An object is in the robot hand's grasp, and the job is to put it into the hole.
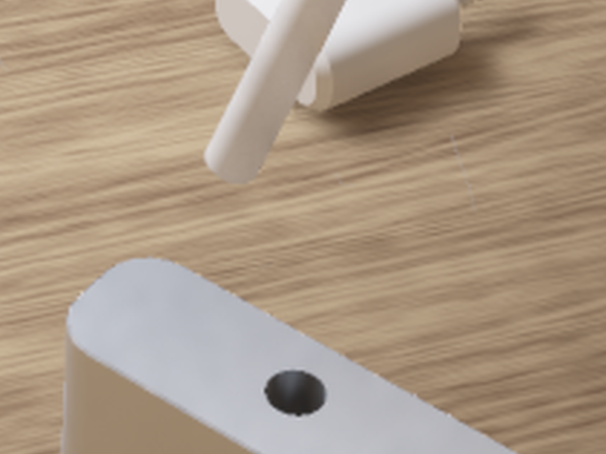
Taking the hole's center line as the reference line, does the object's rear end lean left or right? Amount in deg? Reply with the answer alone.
right, 18 degrees
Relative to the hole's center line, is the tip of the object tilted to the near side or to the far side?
near side
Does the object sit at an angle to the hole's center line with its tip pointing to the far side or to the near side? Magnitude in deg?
near side, 10 degrees
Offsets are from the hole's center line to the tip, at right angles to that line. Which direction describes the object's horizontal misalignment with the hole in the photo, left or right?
Left
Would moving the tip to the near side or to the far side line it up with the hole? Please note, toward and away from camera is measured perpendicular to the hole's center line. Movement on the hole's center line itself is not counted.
near side
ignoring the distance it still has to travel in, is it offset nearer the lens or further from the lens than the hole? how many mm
further from the lens, 34.5 mm
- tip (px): [229, 167]
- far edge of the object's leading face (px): [229, 153]
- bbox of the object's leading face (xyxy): [205, 151, 252, 184]
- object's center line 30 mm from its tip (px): [302, 22]
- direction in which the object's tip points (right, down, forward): [-0.34, 0.78, 0.52]
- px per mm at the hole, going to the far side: 4.7
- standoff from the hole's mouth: 14.3 mm
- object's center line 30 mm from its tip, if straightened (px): [240, 26]
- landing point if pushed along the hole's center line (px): [224, 230]
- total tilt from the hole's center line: 21 degrees
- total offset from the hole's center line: 37.2 mm
